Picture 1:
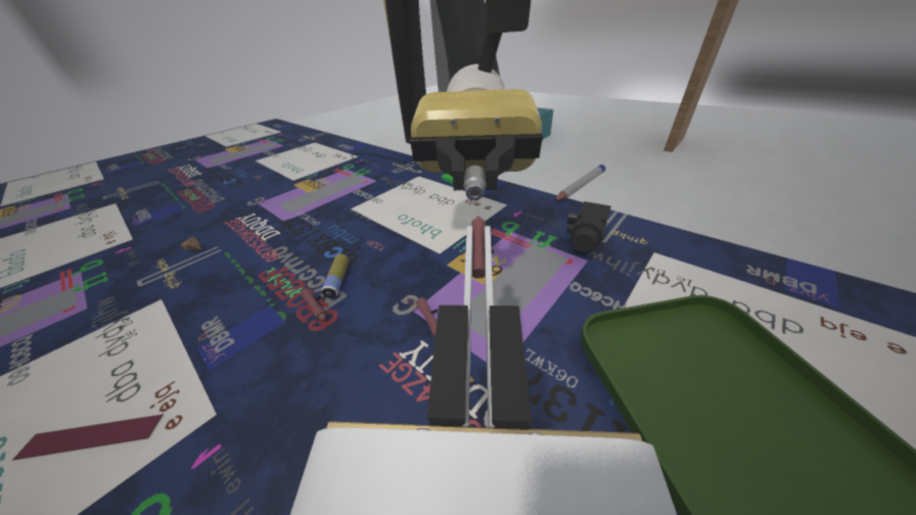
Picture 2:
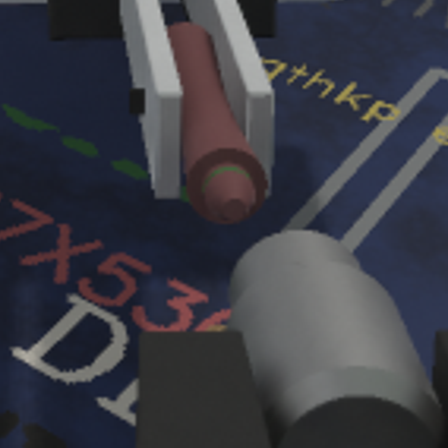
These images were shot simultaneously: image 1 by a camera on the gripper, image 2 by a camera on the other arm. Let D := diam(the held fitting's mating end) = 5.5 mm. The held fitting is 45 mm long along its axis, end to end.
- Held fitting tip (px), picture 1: (478, 217)
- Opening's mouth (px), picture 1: (474, 193)
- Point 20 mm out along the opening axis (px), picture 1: (474, 212)
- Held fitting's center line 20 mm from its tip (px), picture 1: (478, 240)
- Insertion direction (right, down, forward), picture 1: [0.05, -0.74, 0.67]
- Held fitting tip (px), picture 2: (234, 209)
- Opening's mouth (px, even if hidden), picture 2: (295, 289)
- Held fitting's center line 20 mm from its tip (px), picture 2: (209, 130)
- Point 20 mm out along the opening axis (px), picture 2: (259, 181)
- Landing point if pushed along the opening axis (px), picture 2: (268, 324)
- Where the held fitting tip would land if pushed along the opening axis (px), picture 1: (478, 197)
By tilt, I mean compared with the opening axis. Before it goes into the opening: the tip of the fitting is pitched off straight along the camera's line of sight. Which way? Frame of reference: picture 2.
Toward the lens
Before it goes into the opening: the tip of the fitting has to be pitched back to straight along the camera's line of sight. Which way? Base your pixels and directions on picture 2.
Away from the lens
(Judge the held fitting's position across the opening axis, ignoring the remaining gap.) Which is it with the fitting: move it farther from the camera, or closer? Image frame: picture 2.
Move it closer to the camera, 2.8 mm.
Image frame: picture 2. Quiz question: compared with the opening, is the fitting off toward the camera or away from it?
Away from it
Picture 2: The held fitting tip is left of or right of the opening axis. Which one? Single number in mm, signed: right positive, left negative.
-3.4
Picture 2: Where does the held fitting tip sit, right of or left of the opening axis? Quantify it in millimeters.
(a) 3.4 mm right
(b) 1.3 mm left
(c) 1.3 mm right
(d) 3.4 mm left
d
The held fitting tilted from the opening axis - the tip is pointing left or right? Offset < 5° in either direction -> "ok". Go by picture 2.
ok
